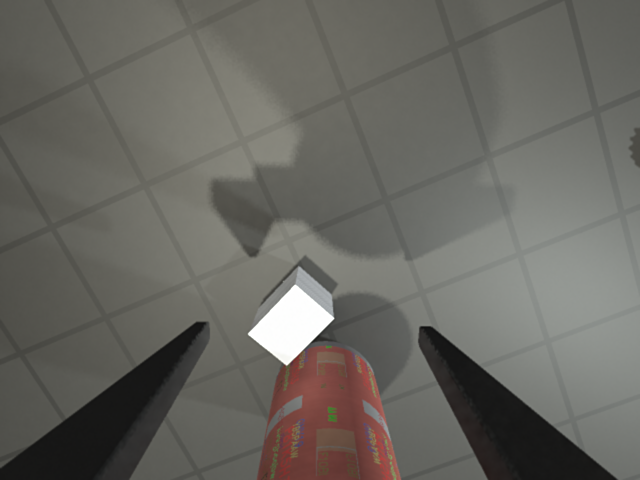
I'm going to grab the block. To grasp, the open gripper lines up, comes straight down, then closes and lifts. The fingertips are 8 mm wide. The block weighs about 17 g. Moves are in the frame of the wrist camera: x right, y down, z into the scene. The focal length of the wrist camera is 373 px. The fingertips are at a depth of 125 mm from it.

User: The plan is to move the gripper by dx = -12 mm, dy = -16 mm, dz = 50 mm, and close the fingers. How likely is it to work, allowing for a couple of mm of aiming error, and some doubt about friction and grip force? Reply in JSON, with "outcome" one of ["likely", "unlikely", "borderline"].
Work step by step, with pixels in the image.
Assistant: Open fingertips: [215, 269] and [364, 273]
Their height above the table: 8 mm
Way in: clear.
The fingers overlap it by 20 mm from their tips.
They meet a corner or a slope.
That's too steep for friction to hold.
Answer: {"outcome": "unlikely"}

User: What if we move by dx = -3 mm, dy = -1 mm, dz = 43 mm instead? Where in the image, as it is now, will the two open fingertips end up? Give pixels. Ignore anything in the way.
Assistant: [231, 305] and [386, 308]
